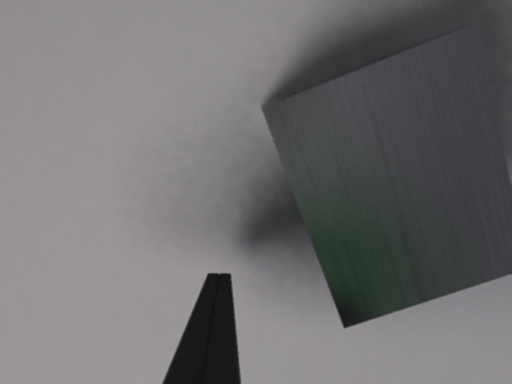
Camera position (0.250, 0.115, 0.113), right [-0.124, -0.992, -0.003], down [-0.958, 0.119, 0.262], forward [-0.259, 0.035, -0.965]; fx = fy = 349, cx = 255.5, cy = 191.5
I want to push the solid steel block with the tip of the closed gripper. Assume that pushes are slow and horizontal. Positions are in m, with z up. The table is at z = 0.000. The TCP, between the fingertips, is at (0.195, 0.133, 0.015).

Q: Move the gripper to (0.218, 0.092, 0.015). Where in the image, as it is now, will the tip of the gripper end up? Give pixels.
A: (346, 200)

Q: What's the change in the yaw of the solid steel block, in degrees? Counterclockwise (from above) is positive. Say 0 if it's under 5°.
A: 0
